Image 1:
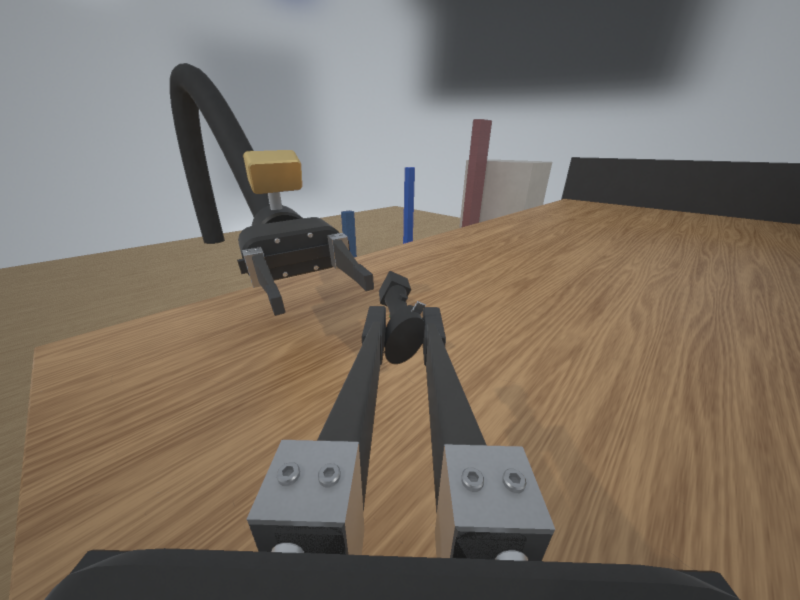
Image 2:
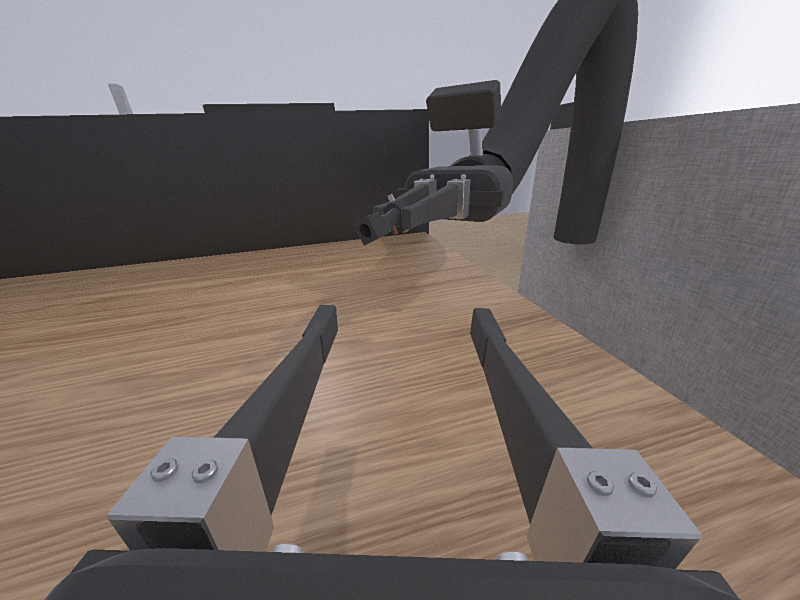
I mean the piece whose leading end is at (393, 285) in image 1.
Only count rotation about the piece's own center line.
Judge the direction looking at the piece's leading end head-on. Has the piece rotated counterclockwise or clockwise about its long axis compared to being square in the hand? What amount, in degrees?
counterclockwise, 26 deg
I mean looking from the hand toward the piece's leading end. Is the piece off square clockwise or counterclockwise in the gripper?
clockwise
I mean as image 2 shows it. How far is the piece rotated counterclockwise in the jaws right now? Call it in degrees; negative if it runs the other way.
+26
